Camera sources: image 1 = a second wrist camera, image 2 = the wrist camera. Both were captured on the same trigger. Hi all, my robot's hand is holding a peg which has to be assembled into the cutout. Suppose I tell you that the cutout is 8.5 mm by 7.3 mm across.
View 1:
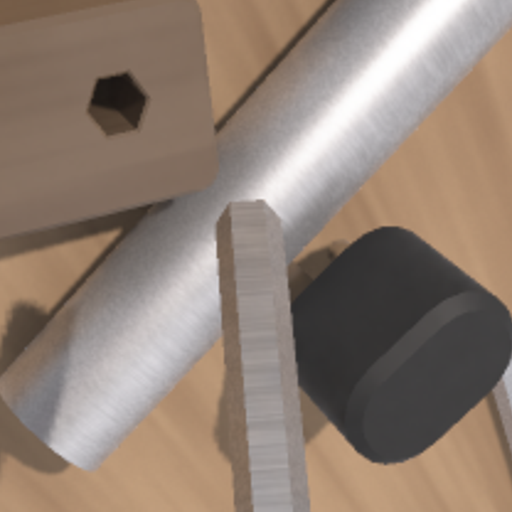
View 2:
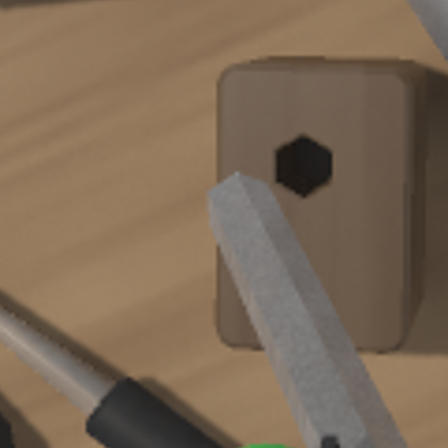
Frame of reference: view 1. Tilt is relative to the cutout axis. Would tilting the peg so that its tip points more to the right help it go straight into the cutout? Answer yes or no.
no
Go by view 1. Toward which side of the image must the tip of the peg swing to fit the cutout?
Left
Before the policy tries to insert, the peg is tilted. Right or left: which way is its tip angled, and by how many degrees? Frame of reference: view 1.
Right, 17 degrees
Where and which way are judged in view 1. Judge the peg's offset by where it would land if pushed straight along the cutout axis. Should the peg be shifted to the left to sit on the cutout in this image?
Yes
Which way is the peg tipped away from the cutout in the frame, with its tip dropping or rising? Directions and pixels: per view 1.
rising
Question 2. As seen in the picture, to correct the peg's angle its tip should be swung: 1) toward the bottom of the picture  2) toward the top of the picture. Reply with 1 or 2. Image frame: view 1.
1
